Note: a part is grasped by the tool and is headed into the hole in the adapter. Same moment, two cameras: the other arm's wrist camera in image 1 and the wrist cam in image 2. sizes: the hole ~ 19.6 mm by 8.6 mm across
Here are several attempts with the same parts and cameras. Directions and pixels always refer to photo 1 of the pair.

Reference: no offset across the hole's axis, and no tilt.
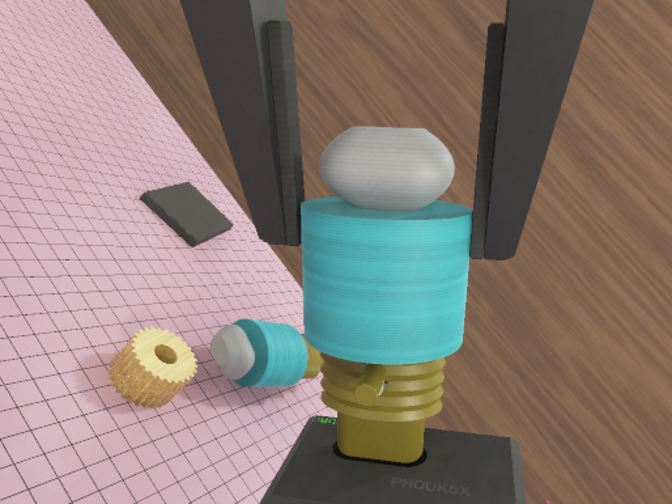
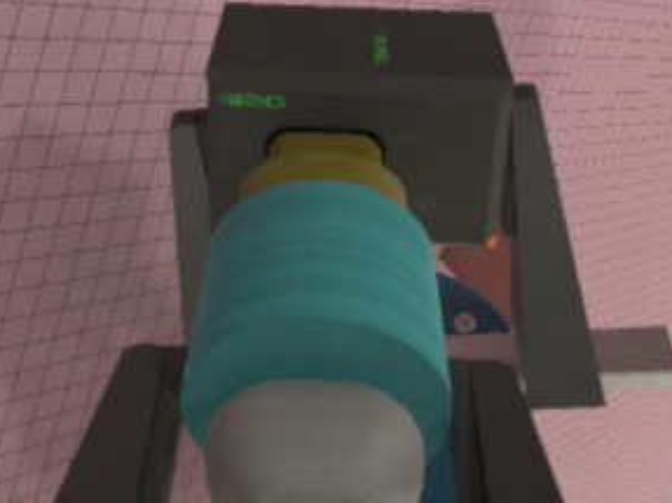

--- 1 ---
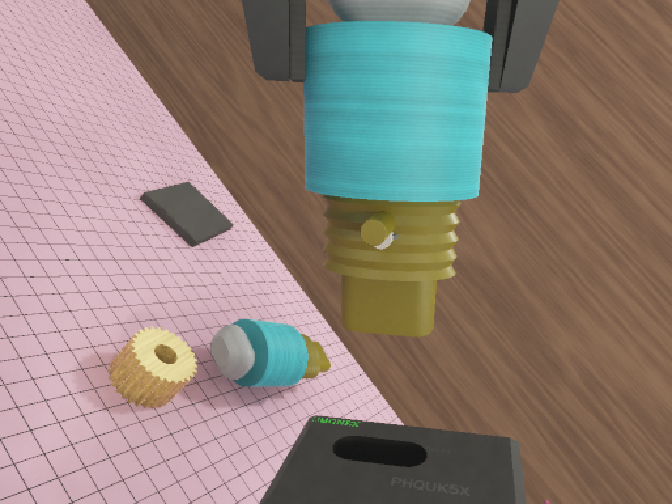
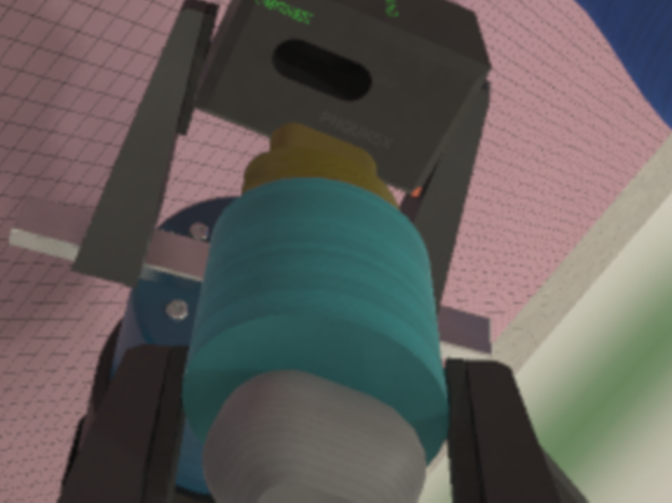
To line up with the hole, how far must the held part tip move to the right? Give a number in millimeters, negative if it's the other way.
-0.6
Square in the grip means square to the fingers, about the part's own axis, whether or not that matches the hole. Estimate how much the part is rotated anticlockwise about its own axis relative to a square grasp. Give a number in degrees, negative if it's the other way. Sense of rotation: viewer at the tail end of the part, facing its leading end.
-23
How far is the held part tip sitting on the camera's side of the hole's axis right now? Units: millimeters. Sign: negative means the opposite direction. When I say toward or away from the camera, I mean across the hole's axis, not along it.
-0.4
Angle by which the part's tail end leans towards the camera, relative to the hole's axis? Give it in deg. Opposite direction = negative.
0
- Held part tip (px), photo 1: (386, 327)
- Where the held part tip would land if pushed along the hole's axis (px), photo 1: (382, 449)
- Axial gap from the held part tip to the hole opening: 26.8 mm

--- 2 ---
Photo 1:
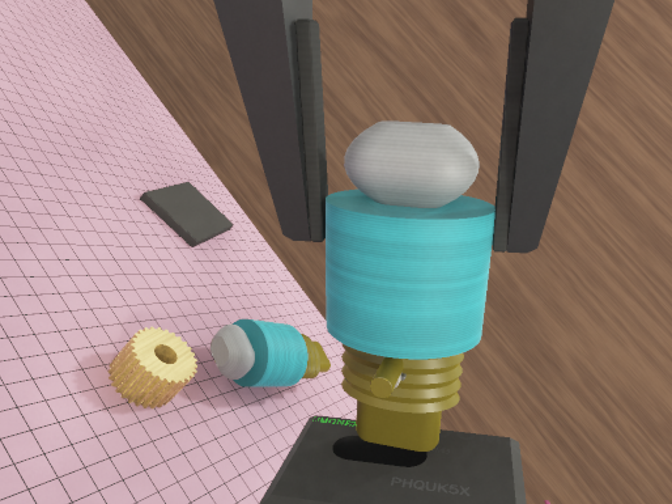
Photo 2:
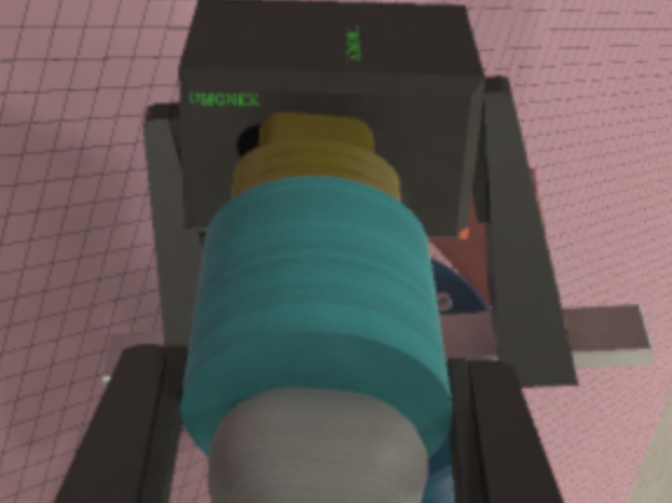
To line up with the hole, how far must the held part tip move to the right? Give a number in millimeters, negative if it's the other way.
-3.5
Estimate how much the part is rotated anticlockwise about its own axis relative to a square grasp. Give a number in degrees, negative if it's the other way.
-5
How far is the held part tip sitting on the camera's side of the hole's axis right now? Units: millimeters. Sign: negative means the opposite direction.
-3.4
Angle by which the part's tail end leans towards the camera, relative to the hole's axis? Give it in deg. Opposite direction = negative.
3
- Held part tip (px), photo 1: (397, 437)
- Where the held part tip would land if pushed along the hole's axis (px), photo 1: (396, 441)
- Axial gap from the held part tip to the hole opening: 1.0 mm

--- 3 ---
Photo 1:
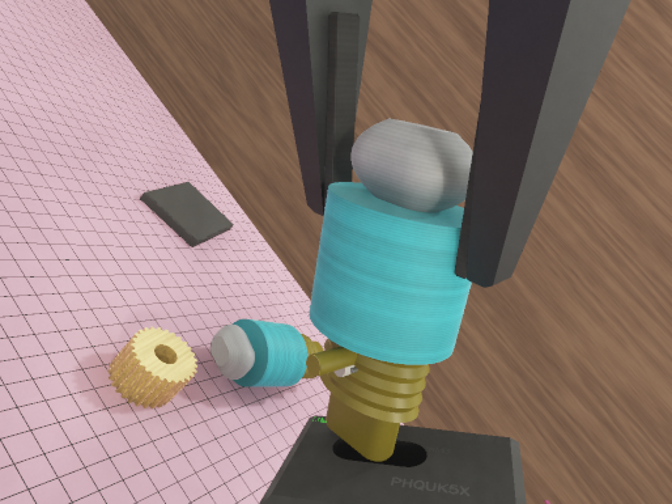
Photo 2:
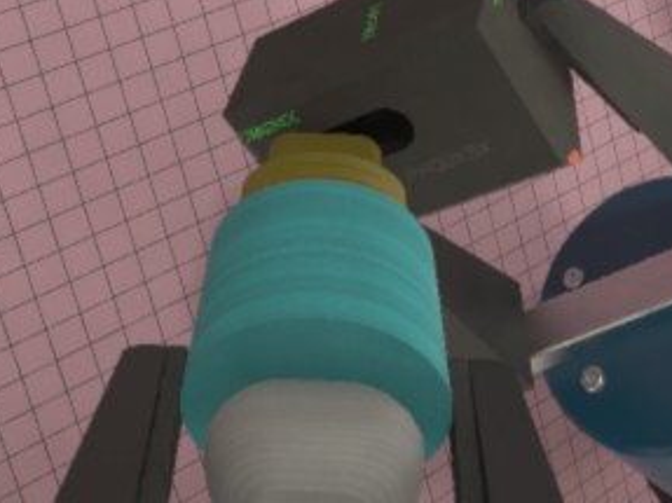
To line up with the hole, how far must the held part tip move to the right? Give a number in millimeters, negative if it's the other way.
4.5
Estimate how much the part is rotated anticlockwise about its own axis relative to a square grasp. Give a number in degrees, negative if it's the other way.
0
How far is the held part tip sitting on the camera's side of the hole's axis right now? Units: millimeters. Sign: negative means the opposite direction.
-2.5
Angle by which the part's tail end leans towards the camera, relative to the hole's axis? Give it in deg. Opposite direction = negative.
2
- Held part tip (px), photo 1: (357, 437)
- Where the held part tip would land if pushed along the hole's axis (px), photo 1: (357, 443)
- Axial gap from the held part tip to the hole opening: 1.4 mm

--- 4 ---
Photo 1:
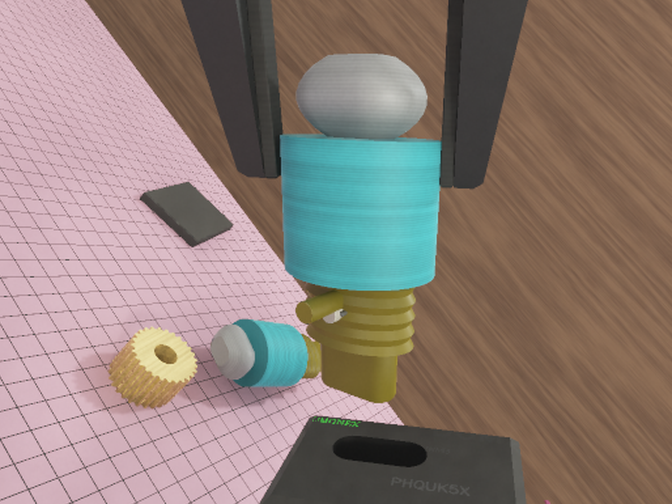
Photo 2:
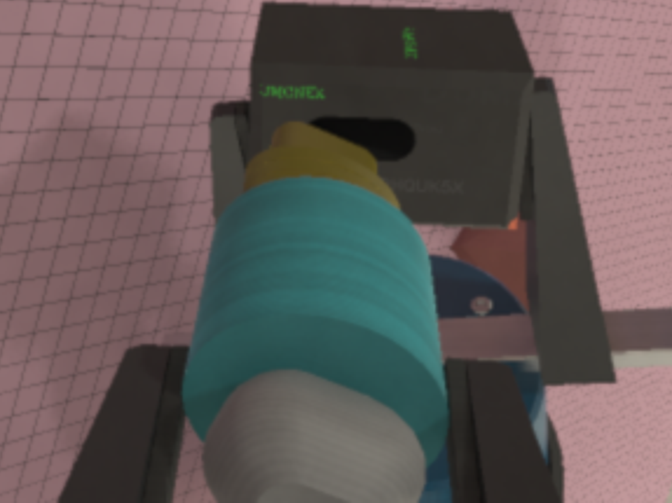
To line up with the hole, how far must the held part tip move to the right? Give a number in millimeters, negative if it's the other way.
4.8
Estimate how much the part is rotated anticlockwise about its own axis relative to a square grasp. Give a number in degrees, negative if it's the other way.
-24
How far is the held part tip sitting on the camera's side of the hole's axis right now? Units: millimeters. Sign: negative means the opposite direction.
-5.8
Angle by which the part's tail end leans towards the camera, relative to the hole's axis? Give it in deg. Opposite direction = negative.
0
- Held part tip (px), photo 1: (357, 387)
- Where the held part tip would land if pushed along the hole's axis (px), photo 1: (357, 434)
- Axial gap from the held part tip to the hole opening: 11.2 mm

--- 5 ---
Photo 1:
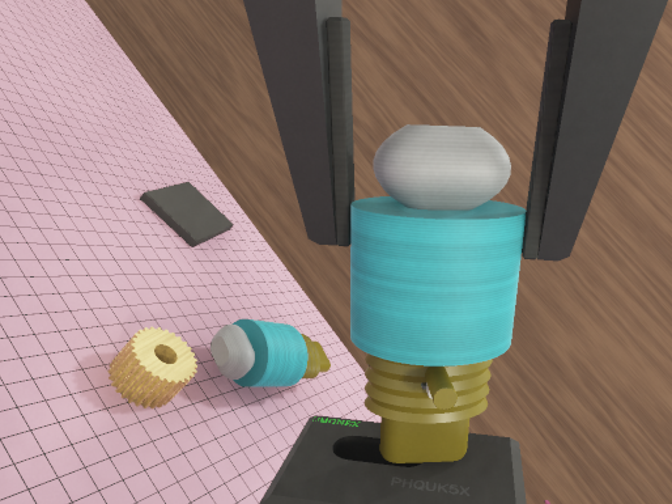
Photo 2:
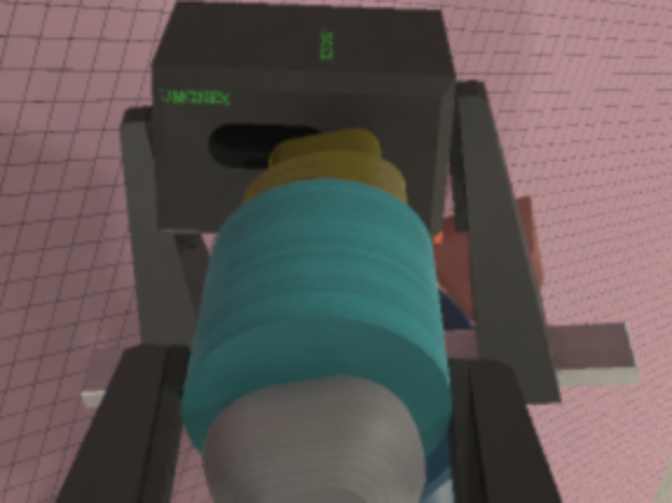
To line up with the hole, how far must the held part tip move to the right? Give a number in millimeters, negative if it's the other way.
-8.9
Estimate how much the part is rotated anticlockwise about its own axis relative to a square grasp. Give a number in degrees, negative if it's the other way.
15
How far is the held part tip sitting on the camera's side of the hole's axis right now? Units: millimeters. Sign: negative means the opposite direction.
0.9
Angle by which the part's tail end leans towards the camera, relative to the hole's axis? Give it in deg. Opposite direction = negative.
0
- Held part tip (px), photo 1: (423, 452)
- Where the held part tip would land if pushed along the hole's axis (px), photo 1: (423, 455)
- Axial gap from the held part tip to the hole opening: 0.7 mm
